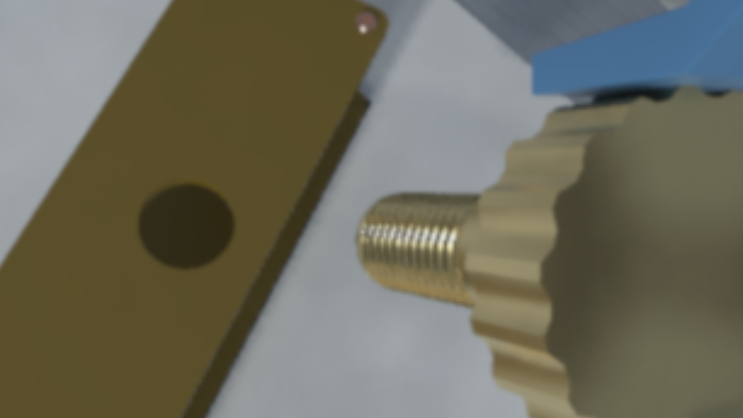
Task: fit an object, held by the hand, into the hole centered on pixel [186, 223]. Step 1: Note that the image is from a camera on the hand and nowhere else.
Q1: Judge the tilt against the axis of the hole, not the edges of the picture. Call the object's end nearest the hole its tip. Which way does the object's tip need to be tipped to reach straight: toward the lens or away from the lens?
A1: Toward the lens, by 17.3°.
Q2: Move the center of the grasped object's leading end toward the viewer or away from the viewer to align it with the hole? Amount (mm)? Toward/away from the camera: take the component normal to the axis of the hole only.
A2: away, 6.5 mm
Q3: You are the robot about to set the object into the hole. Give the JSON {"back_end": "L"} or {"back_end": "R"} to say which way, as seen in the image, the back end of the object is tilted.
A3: {"back_end": "R"}
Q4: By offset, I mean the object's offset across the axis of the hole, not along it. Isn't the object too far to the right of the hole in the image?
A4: Yes
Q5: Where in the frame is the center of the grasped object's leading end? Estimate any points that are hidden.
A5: [399, 241]
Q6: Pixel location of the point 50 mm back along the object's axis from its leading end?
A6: [539, 258]
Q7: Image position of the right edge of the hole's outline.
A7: [234, 229]
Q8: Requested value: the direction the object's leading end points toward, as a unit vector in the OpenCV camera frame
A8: [-0.42, 0.00, 0.91]
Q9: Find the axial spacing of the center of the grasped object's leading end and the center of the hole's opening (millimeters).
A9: 29.4 mm
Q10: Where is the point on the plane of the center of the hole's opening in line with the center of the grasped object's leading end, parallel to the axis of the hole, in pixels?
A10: [380, 278]
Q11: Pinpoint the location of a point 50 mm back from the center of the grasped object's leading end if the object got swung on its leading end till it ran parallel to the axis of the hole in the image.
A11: [447, 147]
